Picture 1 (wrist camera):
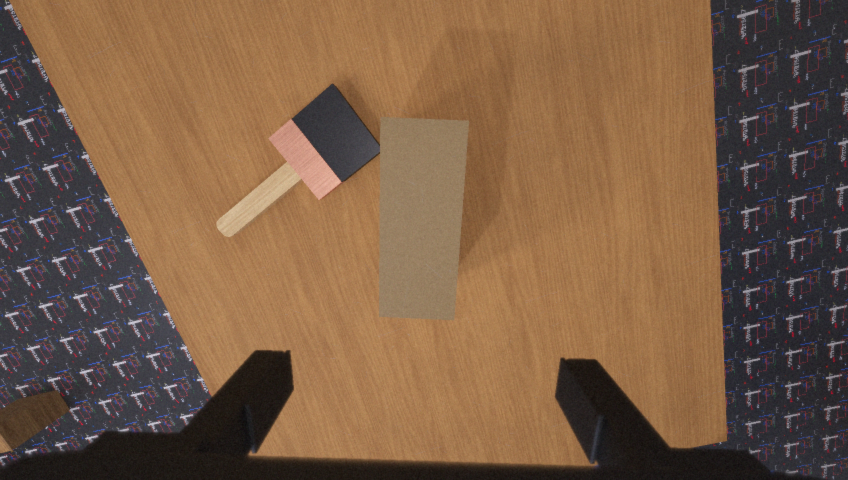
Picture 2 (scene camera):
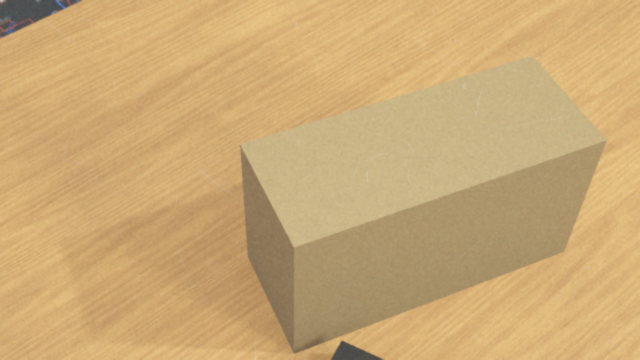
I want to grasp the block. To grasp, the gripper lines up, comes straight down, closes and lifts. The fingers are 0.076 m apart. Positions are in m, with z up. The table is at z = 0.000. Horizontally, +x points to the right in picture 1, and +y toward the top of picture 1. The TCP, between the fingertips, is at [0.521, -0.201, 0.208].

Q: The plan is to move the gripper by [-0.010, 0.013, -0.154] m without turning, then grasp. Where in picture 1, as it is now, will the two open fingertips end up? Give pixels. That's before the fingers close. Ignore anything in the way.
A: [363, 222] and [463, 224]

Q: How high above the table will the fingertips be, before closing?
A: 0.054 m

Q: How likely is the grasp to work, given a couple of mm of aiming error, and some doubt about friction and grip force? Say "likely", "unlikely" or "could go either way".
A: likely
